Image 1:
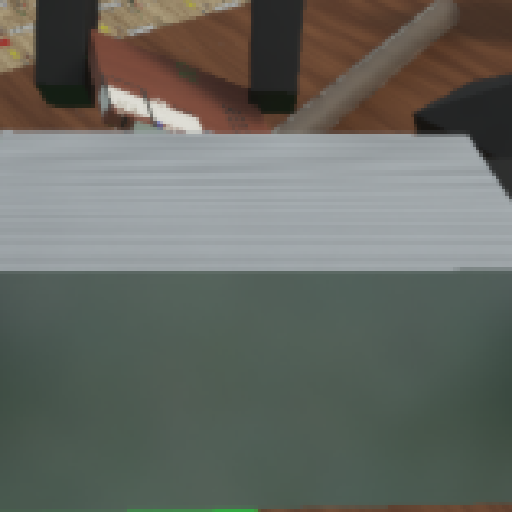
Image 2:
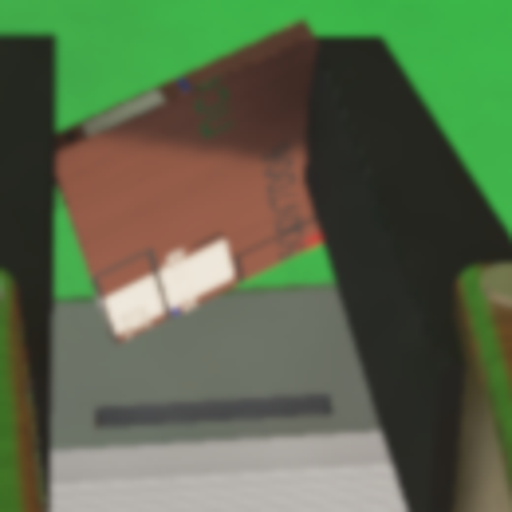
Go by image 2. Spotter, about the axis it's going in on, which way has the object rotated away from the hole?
Counterclockwise
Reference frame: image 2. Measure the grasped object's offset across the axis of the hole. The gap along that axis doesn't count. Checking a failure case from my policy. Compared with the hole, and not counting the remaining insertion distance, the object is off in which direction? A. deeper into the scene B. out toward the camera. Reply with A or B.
A
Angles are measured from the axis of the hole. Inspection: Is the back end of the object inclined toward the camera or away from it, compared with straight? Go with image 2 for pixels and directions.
The back end is inclined 3° toward the camera.
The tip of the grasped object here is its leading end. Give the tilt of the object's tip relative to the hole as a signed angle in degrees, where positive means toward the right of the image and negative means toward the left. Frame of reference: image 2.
+6°
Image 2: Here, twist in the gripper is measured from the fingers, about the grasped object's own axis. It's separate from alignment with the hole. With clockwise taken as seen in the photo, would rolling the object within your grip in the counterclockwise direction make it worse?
Yes
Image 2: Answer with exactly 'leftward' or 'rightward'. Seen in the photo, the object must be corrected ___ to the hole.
leftward
